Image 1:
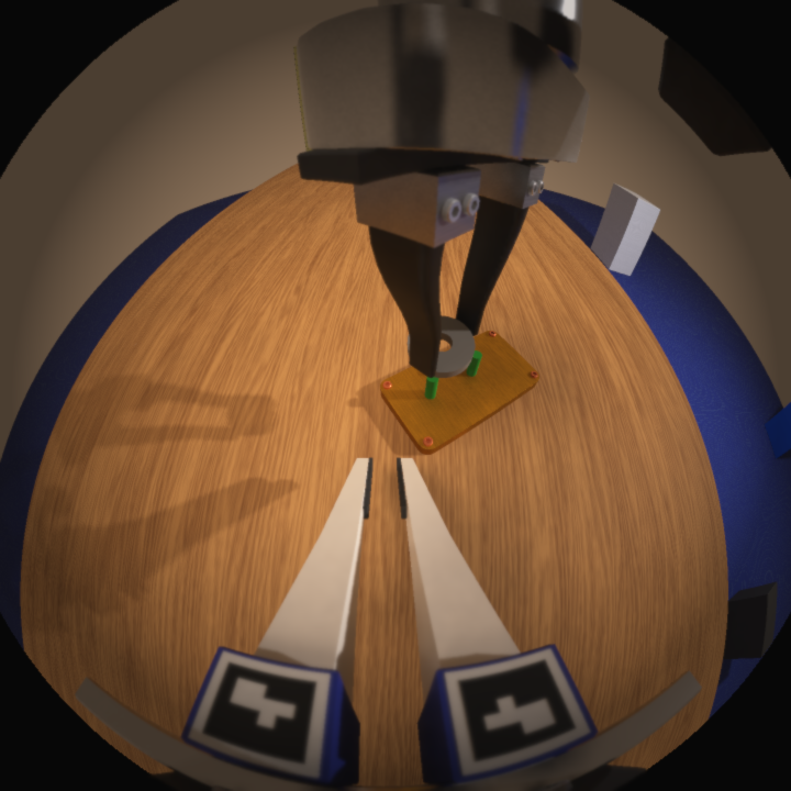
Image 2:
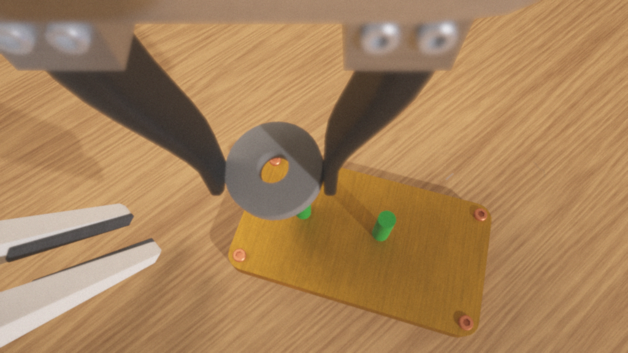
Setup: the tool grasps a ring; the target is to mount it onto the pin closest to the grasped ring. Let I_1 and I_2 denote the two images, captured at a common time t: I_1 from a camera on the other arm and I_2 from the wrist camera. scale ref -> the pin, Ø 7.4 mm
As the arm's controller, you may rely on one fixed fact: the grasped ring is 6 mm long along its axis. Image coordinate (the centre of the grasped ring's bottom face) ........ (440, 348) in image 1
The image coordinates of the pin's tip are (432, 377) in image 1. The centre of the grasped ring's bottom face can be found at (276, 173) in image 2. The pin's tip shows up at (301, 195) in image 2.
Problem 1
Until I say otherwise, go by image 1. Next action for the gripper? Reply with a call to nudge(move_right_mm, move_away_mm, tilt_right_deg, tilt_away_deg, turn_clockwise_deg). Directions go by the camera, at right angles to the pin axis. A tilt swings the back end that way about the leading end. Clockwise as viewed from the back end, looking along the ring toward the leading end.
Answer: nudge(-1.7, 9.4, 0, 11, 0)
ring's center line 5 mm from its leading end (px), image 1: (441, 343)
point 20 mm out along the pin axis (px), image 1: (436, 355)
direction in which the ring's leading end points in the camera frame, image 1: [0.05, 0.38, 0.92]
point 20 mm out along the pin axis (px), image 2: (300, 175)
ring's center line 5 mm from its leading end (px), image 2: (273, 168)
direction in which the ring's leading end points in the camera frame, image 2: [0.16, 0.31, 0.94]
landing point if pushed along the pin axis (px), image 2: (283, 210)
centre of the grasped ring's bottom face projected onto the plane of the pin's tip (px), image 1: (433, 390)
